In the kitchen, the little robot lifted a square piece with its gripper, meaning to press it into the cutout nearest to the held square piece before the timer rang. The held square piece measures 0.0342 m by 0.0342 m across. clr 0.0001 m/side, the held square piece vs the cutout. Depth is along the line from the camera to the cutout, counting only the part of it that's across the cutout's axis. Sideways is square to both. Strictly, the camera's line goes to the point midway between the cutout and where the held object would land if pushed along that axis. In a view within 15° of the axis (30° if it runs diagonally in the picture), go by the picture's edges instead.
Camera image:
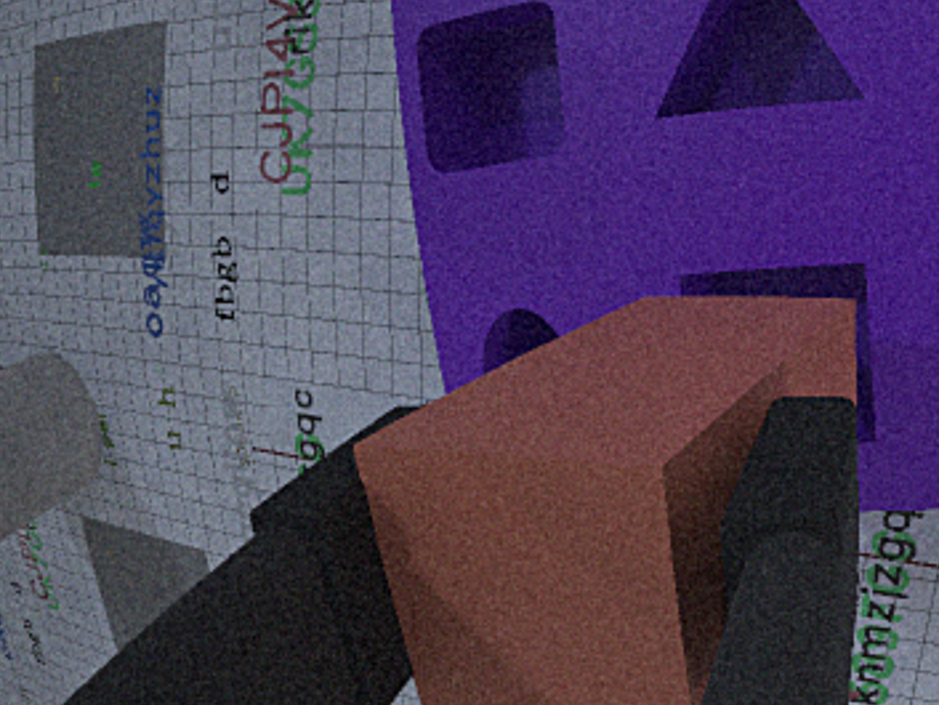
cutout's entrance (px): (778, 359)
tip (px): (751, 402)
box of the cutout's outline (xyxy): [679, 263, 876, 449]
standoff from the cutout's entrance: 25.8 mm
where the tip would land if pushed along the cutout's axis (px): (778, 359)
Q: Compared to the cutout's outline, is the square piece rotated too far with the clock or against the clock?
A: with
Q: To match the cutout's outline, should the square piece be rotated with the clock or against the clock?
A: against
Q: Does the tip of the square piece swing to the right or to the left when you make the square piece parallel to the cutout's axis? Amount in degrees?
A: left, 7 degrees
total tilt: 8 degrees
